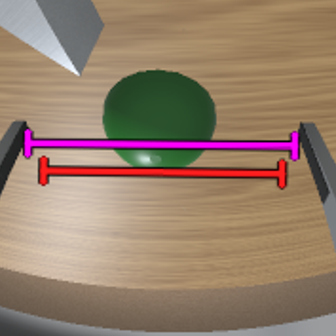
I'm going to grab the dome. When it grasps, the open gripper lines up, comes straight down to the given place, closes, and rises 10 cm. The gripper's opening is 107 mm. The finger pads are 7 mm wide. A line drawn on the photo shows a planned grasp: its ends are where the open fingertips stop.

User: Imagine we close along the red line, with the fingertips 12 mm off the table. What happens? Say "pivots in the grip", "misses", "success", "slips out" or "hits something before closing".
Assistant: misses
